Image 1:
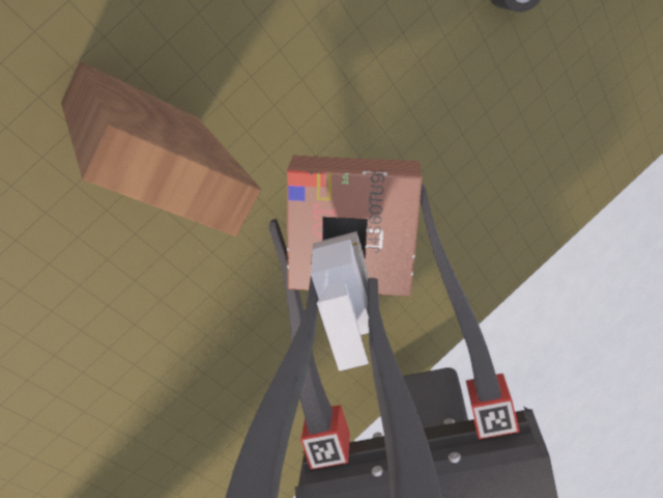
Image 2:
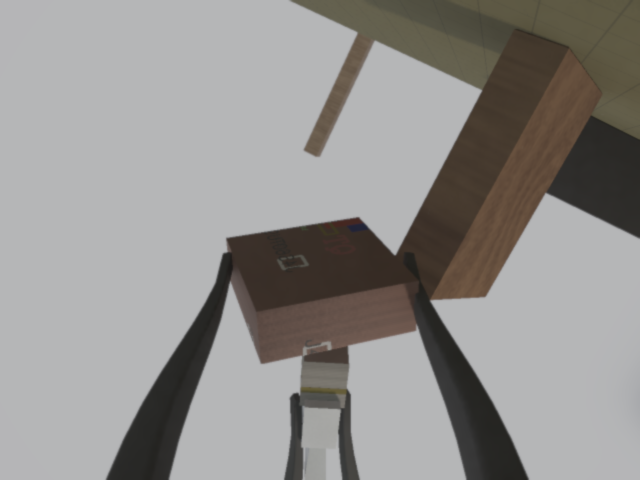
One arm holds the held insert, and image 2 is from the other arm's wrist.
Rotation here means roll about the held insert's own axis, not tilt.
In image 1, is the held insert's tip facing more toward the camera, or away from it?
Away
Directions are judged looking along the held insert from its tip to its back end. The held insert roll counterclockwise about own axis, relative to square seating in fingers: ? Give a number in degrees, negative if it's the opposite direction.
-18
